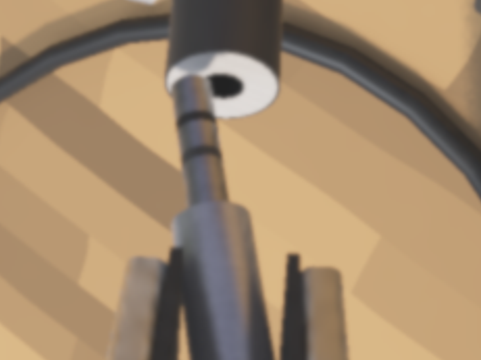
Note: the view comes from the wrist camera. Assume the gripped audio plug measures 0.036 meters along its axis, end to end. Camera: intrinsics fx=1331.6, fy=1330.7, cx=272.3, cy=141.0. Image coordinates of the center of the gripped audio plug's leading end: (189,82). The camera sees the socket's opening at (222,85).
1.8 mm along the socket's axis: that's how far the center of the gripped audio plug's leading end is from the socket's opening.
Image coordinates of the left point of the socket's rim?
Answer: (199,83)

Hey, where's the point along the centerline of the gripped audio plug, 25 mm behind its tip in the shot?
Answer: (230,346)

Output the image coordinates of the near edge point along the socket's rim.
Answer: (223,72)

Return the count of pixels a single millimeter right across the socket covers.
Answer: 11.3

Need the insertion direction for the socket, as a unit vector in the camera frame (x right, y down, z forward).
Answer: [0.03, -0.83, 0.55]

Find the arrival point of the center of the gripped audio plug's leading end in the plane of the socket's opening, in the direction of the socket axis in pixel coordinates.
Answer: (191,65)

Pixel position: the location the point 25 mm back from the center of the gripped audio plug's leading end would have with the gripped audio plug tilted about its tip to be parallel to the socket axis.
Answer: (167,348)

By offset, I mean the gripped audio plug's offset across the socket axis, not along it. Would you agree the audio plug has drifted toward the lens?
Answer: Yes

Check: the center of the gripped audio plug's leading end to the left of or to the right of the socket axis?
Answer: left

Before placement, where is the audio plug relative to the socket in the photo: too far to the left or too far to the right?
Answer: It's too far to the left.

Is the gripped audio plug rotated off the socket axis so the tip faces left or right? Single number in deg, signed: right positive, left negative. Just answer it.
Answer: -11
